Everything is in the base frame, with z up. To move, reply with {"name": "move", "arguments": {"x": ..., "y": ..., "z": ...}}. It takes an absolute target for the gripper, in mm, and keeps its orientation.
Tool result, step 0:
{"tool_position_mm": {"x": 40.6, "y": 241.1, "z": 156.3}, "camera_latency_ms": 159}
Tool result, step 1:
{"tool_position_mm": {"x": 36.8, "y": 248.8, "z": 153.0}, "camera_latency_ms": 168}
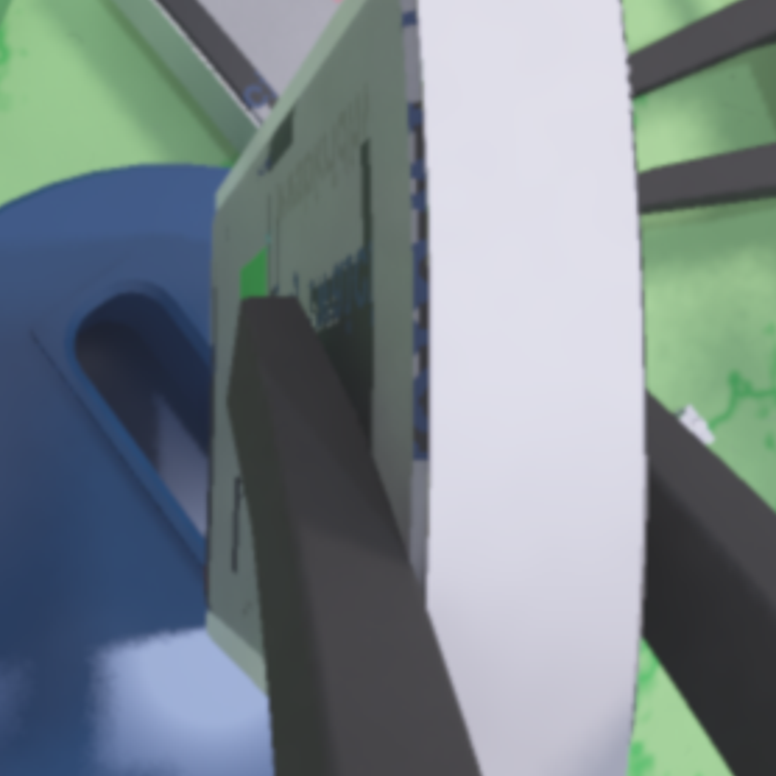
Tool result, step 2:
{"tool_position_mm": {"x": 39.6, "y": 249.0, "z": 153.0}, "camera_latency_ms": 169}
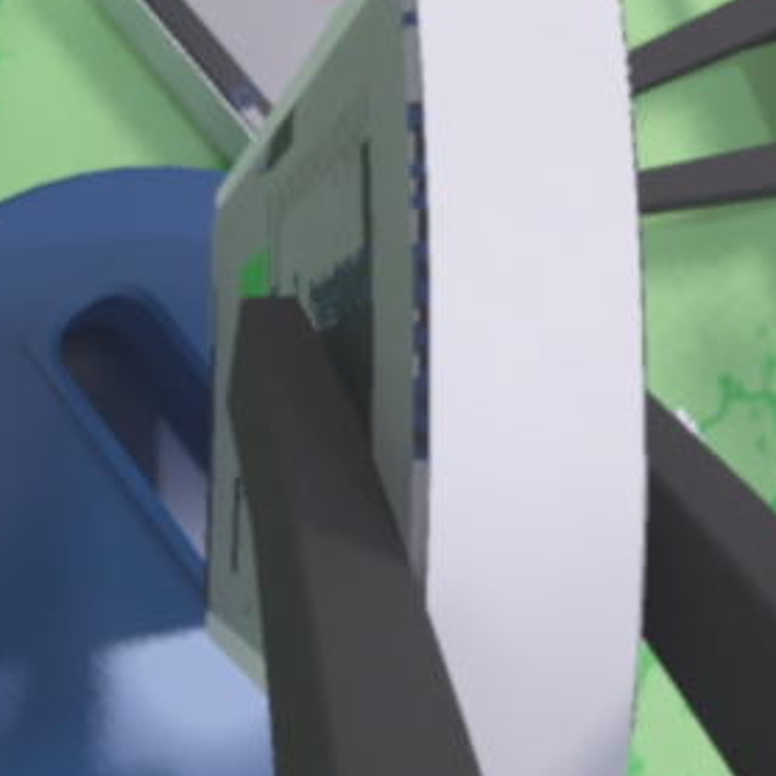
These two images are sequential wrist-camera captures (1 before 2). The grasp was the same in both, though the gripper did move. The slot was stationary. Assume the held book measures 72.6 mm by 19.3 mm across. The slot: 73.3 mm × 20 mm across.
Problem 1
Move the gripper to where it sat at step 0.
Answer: {"name": "move", "arguments": {"x": 40.6, "y": 241.1, "z": 156.3}}

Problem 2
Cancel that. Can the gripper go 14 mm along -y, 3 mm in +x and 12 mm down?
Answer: {"name": "move", "arguments": {"x": 42.6, "y": 235.0, "z": 141.0}}
